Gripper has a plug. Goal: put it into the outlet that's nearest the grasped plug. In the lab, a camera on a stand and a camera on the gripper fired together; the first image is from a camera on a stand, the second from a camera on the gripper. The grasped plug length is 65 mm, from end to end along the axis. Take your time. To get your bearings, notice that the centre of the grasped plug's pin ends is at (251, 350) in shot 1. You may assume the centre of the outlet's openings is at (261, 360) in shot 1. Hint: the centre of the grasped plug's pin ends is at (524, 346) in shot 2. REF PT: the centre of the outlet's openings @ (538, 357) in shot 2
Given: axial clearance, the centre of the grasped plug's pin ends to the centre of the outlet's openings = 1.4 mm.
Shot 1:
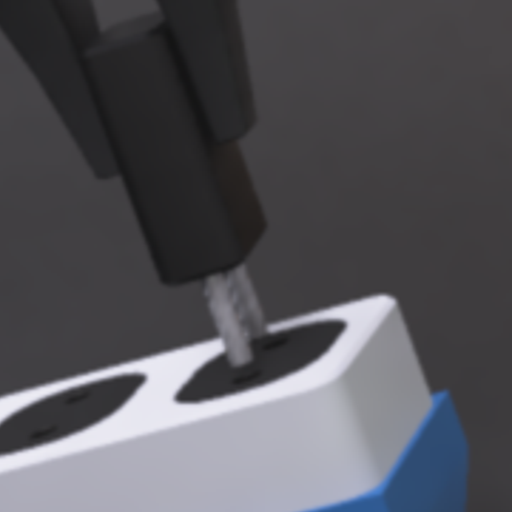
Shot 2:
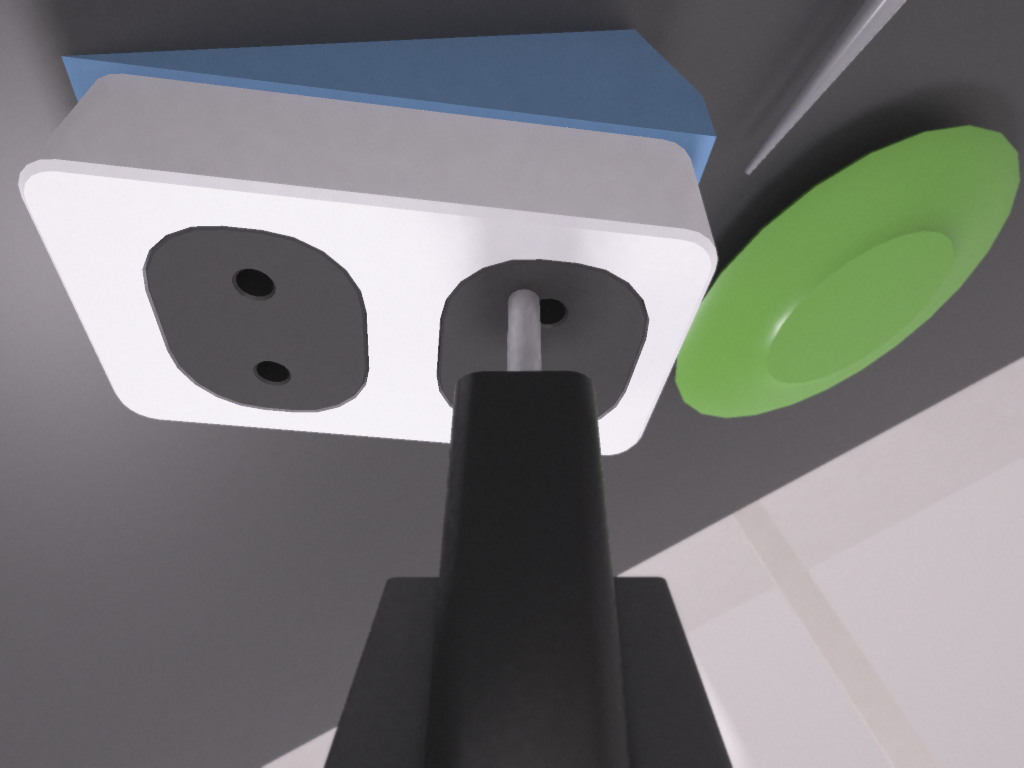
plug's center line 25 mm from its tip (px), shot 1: (206, 228)
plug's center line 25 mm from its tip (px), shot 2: (525, 486)
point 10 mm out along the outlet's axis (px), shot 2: (539, 407)
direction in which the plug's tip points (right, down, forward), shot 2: [0.01, -0.74, 0.67]
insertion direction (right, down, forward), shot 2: [0.01, -0.76, 0.65]
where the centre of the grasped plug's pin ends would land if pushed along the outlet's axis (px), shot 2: (524, 340)
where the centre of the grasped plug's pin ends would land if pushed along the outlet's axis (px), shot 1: (253, 357)
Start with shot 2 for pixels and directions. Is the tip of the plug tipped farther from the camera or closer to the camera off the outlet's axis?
farther
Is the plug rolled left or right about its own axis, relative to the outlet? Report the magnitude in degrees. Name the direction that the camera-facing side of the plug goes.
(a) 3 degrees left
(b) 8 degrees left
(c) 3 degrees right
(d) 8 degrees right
b
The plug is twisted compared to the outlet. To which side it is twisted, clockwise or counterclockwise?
Counterclockwise
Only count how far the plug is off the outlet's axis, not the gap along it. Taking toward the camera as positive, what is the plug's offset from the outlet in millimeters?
4 mm
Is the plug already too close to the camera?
Yes
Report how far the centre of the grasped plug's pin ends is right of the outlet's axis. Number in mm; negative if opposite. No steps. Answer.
-2
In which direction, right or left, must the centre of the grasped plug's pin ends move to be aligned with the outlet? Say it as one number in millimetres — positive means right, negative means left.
2
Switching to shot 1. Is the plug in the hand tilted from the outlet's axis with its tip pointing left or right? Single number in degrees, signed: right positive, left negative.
-1
